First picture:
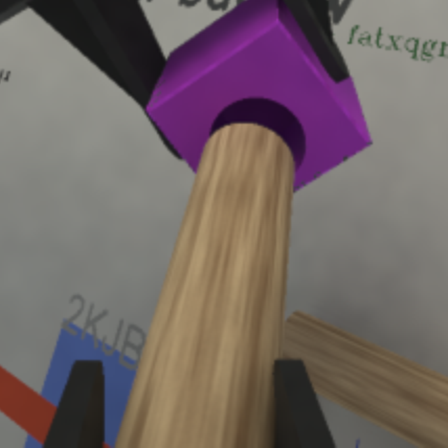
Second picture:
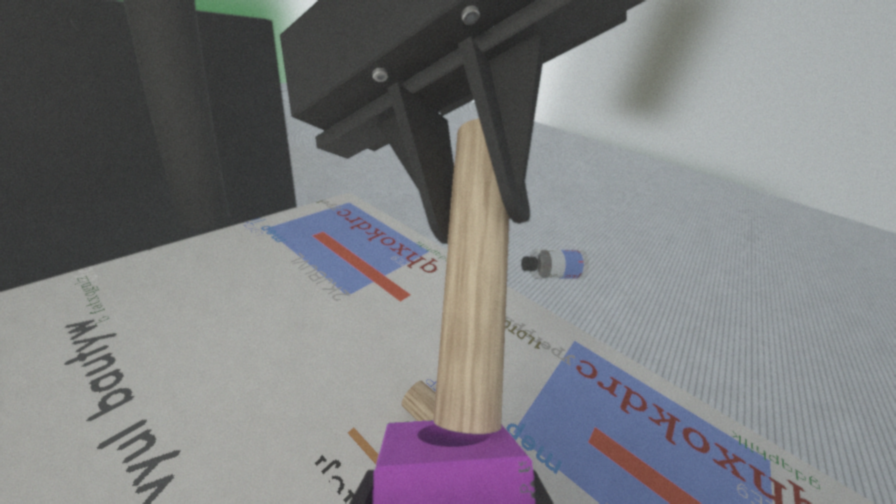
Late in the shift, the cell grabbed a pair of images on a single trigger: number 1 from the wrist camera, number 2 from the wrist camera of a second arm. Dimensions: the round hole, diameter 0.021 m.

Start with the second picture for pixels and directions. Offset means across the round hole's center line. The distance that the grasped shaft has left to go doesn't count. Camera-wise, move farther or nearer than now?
Nearer
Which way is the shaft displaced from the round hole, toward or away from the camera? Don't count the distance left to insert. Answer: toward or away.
away
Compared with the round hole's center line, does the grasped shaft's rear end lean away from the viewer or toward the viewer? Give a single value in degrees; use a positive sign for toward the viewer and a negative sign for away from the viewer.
-2
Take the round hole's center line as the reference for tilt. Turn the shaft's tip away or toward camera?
away
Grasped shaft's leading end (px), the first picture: (247, 165)
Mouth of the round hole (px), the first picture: (257, 143)
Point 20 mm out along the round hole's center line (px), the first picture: (255, 192)
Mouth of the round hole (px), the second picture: (454, 432)
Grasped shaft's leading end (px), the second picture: (467, 422)
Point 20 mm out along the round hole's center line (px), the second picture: (452, 359)
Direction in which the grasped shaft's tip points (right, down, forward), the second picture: [-0.08, 0.97, -0.22]
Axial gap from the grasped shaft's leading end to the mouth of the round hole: 1.9 mm
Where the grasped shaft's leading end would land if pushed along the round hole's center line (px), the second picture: (467, 429)
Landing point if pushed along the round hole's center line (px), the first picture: (247, 160)
